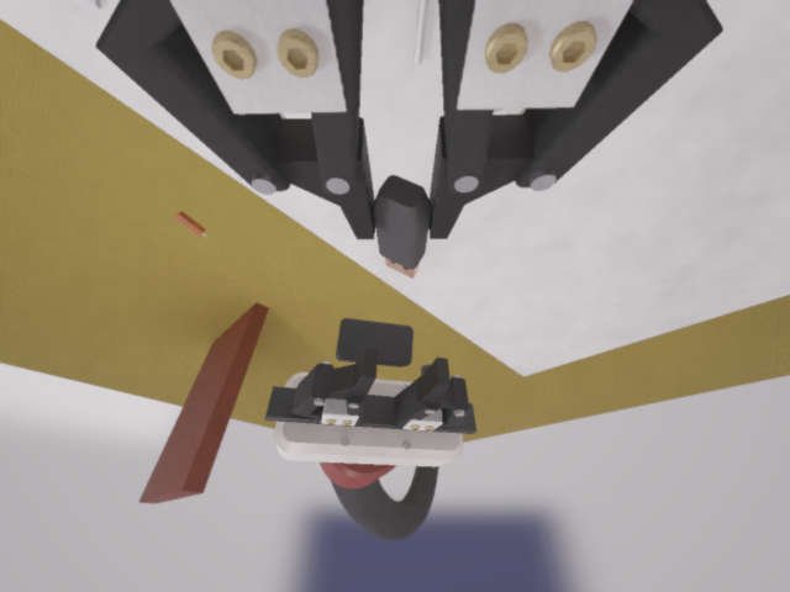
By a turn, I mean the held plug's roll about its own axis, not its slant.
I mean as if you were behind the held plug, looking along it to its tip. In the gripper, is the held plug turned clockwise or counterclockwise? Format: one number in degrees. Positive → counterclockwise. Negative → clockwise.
-29
